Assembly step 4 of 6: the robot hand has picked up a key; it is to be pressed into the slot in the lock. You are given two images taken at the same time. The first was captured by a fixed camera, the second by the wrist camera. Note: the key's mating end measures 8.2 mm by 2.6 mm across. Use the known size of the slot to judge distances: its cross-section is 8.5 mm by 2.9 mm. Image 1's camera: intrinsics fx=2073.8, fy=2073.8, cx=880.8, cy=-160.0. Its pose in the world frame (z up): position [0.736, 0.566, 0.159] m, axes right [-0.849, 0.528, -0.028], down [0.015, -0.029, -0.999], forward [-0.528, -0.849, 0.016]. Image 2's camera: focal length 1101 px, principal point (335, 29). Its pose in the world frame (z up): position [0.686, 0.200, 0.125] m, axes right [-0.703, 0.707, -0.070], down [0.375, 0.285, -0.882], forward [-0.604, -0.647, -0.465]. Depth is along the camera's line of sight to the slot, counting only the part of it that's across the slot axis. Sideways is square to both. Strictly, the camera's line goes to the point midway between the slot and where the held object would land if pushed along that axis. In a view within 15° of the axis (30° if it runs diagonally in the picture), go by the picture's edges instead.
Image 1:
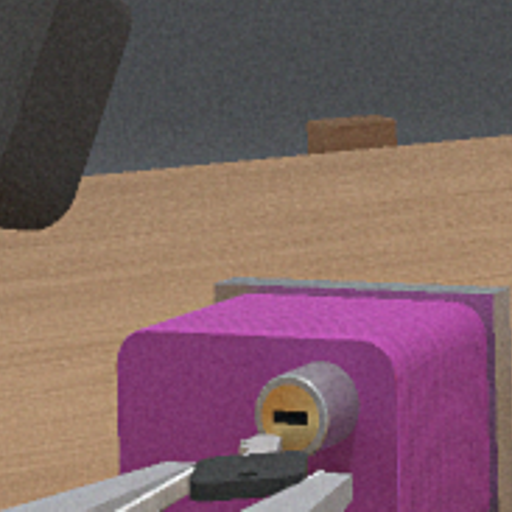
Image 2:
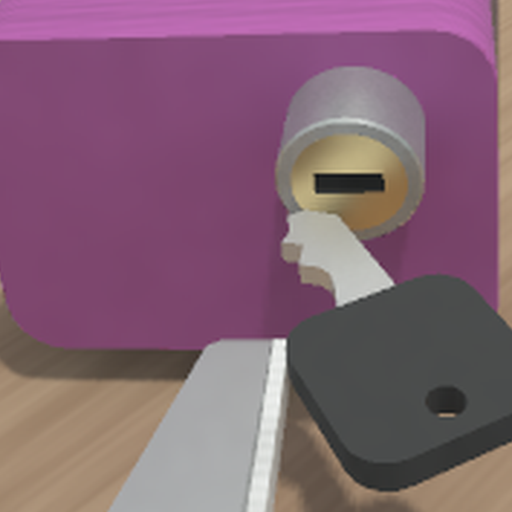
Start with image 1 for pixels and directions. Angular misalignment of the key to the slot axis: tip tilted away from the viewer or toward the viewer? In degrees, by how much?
Away, 28.3°
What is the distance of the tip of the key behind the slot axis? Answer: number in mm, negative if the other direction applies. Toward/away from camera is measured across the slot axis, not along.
8.1
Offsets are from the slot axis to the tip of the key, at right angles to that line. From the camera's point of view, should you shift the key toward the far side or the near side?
The near side
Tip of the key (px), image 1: (261, 441)
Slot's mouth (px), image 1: (290, 417)
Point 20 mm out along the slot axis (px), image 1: (233, 443)
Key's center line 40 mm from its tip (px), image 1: (244, 489)
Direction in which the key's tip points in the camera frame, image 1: [-0.21, 0.05, 0.98]
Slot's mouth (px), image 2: (349, 183)
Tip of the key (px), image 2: (297, 221)
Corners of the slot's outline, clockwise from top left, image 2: (313, 173), (383, 172), (384, 192), (314, 193)
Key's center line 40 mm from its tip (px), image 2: (468, 442)
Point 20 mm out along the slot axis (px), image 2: (336, 296)
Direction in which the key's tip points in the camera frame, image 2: [-0.43, -0.37, 0.83]
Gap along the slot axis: 0.8 mm
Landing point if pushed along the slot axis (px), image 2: (298, 217)
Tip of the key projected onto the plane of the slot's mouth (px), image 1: (264, 440)
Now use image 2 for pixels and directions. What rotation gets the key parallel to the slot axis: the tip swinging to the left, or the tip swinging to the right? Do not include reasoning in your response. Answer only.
Right
